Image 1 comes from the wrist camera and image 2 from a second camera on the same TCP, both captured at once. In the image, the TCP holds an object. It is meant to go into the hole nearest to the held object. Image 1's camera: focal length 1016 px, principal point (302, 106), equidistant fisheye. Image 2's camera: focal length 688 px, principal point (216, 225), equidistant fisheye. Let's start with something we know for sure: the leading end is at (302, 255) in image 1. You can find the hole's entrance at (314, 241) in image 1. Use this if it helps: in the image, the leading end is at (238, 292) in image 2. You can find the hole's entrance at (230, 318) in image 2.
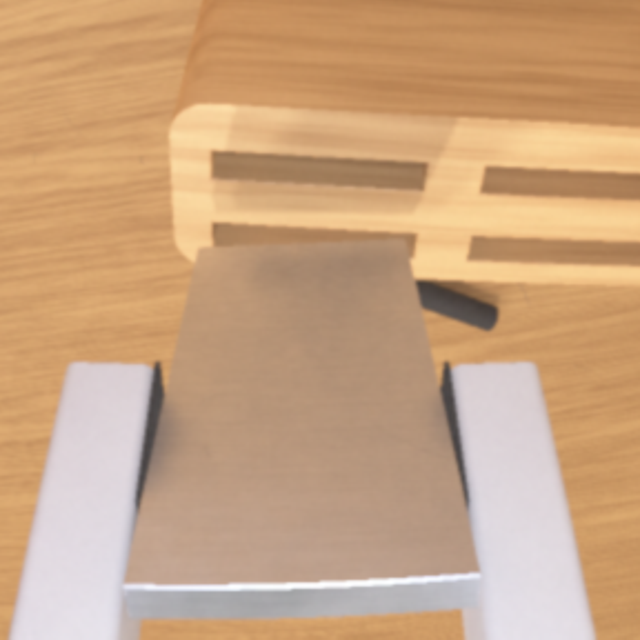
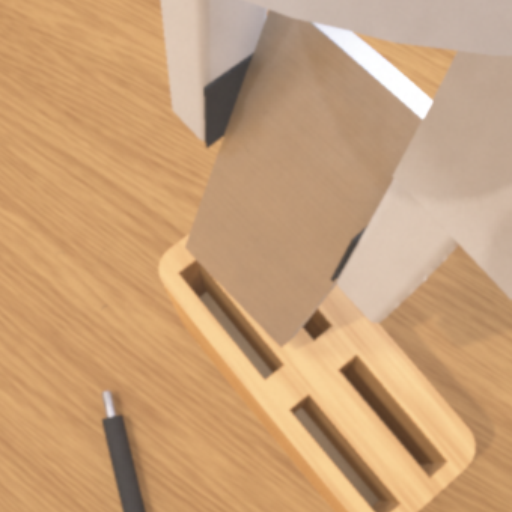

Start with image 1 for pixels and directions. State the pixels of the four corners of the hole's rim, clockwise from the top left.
(212, 222), (417, 233), (413, 259), (212, 247)

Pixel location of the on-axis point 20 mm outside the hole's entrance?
(311, 309)

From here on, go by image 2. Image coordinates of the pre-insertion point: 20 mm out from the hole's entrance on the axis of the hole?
(226, 301)

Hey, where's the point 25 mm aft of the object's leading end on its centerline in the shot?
(261, 251)

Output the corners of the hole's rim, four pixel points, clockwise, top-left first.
(178, 272), (197, 258), (284, 364), (265, 380)

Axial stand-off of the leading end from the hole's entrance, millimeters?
10.5 mm

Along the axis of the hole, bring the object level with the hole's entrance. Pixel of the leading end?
(239, 301)

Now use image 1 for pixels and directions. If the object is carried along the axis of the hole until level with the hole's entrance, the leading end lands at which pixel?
(304, 221)

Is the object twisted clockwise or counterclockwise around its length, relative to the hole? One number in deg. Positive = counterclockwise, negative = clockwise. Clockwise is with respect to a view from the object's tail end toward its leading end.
+5

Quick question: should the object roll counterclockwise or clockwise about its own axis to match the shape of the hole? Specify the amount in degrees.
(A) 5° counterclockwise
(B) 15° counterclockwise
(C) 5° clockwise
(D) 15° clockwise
C

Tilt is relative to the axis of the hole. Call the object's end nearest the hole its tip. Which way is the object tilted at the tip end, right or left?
Left

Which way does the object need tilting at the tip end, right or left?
Right

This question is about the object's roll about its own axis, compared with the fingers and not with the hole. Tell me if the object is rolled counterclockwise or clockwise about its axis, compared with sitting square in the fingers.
Counterclockwise

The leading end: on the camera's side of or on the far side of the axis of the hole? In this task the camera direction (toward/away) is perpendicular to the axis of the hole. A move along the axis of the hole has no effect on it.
Camera's side

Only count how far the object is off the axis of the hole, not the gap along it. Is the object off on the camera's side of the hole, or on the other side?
the camera's side

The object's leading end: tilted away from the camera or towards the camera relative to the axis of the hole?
Away

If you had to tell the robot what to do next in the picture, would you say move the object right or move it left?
I'd say move it right.

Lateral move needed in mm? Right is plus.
2.3 mm
